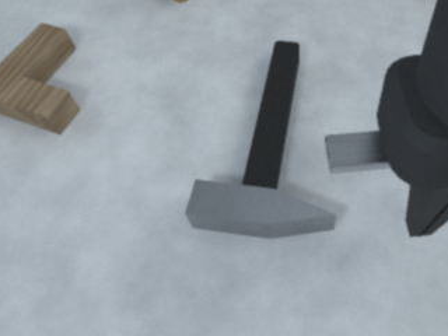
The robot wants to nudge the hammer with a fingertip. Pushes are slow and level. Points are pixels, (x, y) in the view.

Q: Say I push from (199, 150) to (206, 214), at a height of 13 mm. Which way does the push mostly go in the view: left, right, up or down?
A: down

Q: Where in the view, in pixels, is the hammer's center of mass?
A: (251, 200)

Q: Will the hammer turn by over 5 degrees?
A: Yes.
